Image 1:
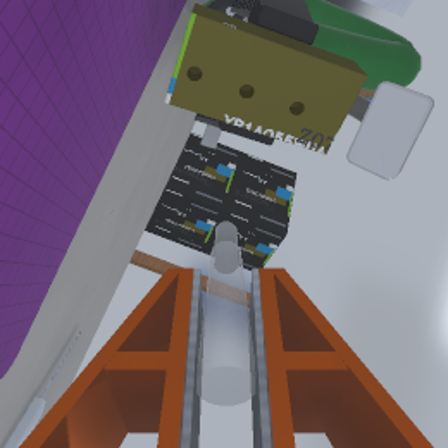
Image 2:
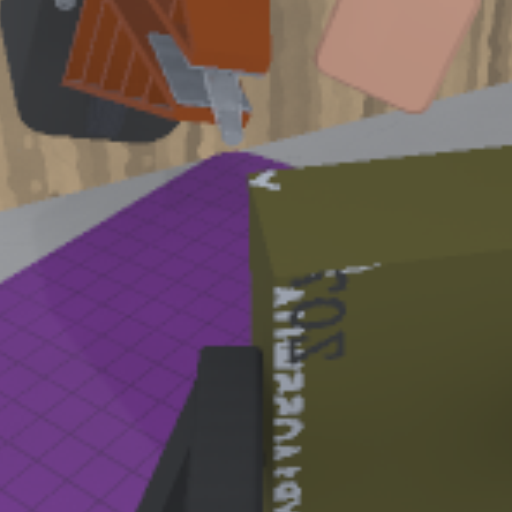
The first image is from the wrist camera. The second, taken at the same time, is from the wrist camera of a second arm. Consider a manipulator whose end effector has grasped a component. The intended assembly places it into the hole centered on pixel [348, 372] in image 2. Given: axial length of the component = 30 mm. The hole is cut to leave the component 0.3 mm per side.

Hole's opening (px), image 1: [246, 91]
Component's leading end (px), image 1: [226, 228]
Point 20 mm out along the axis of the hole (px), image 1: [249, 118]
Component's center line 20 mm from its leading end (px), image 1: [226, 316]
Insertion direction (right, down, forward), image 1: [0.01, -0.47, 0.88]
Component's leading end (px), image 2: [233, 138]
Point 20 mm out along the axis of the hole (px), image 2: [314, 264]
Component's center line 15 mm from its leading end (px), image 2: [224, 94]
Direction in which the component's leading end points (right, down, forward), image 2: [0.15, 0.56, -0.82]
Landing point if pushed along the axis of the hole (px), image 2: [298, 401]
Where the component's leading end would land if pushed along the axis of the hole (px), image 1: [227, 105]
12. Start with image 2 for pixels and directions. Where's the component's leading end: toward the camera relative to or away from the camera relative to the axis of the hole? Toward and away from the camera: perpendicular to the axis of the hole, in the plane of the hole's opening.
Away
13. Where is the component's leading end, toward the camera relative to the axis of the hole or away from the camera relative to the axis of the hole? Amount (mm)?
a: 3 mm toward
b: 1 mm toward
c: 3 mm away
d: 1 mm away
c
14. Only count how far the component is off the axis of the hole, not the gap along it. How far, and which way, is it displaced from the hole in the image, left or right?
7 mm left
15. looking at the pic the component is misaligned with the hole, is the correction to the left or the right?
to the right
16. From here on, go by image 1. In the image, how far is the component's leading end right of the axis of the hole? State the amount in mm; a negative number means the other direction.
-6
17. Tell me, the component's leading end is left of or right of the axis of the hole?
Left
